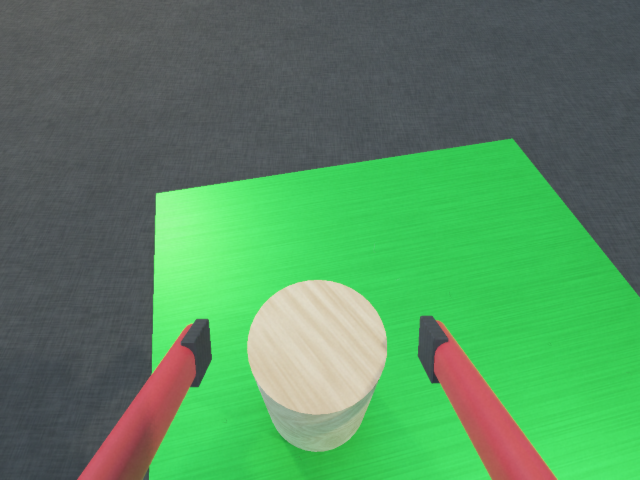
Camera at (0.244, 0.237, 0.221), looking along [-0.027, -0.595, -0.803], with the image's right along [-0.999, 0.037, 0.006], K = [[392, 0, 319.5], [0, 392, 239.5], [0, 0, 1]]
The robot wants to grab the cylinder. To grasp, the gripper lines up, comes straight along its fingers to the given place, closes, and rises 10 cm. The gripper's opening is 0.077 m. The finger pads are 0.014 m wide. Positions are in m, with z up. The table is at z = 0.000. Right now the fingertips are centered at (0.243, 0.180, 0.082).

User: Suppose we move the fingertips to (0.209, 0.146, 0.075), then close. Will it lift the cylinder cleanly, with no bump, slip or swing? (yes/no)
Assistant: no

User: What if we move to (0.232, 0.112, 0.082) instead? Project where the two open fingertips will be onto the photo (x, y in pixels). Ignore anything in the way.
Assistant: (252, 202) and (414, 200)

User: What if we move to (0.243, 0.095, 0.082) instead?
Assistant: (232, 176) and (386, 175)

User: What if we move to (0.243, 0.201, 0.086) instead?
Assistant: (200, 395) and (432, 392)

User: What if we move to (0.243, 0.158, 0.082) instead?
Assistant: (217, 288) and (408, 286)

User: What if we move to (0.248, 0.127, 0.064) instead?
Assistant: (221, 251) and (379, 249)

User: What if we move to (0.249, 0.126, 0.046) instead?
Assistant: (227, 269) and (374, 267)

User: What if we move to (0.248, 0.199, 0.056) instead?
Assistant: (206, 413) and (401, 410)

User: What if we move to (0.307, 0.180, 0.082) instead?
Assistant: (34, 344) and (246, 342)
